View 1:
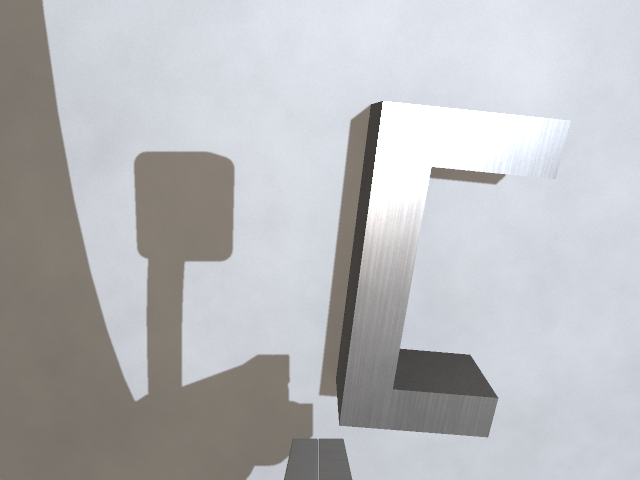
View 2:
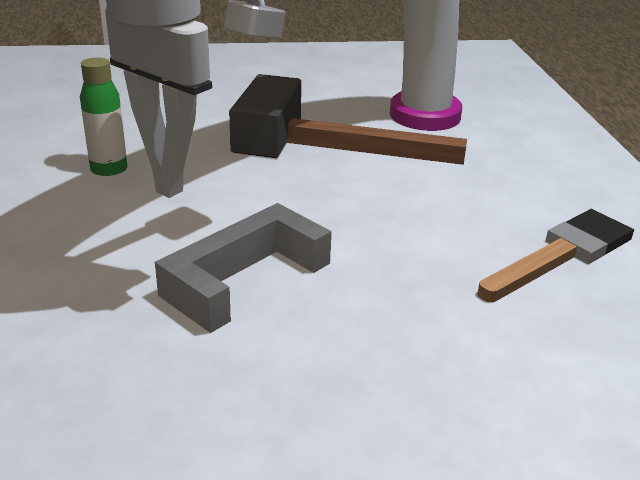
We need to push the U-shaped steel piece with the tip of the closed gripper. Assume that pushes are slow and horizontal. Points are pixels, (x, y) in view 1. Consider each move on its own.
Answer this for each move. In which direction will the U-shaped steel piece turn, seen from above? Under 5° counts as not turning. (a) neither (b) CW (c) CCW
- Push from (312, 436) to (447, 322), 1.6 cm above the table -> c
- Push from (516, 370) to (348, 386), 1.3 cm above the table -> b
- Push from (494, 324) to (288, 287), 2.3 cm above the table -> b
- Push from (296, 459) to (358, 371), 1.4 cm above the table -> a
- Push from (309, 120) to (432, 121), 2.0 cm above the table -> b
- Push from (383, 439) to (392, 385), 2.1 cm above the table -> a
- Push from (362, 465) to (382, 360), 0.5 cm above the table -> a
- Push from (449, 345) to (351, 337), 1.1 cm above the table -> b
